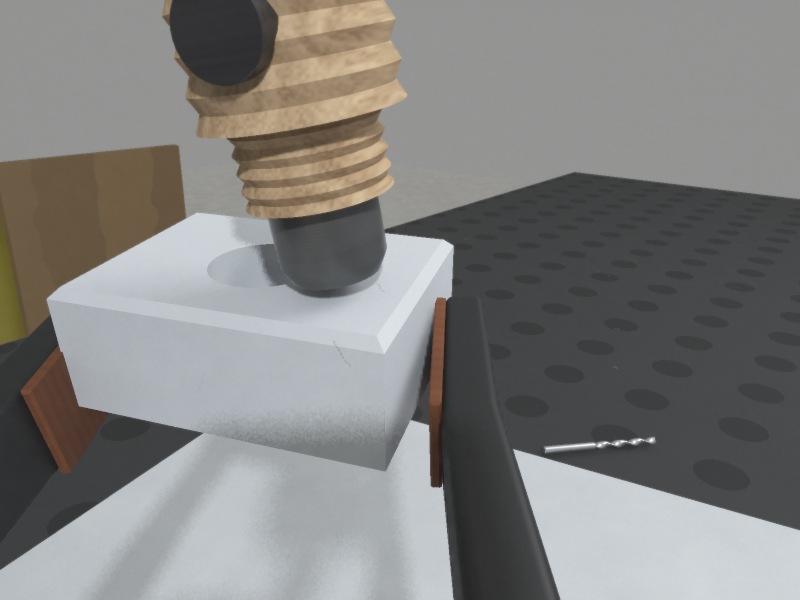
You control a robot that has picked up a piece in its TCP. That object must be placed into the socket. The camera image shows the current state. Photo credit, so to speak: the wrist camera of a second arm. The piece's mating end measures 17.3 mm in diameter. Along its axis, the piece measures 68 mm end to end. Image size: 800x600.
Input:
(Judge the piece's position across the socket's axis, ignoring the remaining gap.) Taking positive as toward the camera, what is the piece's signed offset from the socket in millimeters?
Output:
+12.0 mm

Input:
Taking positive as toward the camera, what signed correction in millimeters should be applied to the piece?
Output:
-12.0 mm

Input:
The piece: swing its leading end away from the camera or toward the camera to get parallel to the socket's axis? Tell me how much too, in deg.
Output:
4° away

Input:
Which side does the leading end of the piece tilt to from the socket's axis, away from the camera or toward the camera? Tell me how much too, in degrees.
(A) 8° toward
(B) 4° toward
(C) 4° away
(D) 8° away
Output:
B

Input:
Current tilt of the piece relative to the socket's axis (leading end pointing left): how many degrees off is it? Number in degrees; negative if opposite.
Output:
-9

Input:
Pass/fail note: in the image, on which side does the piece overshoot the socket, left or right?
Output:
Right

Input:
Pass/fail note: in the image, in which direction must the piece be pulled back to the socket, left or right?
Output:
Left
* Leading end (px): (337, 271)
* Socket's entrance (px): (264, 264)
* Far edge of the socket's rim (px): (265, 244)
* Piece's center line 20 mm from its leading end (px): (310, 147)
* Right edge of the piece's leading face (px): (381, 261)
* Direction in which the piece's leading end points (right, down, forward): [0.16, 0.90, 0.40]
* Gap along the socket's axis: 3.0 mm
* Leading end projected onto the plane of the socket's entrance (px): (337, 287)
